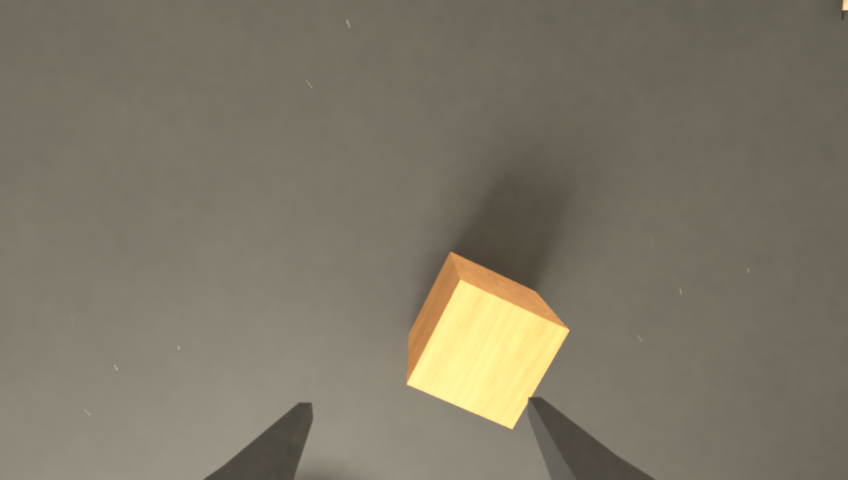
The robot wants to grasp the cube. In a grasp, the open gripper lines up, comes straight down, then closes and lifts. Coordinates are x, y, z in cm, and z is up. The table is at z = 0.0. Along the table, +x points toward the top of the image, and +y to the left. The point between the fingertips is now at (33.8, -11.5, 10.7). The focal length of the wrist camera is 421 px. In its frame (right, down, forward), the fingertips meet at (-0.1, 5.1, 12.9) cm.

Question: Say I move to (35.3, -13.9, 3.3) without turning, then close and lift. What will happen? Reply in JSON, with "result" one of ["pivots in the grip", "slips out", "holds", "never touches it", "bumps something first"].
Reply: {"result": "slips out"}
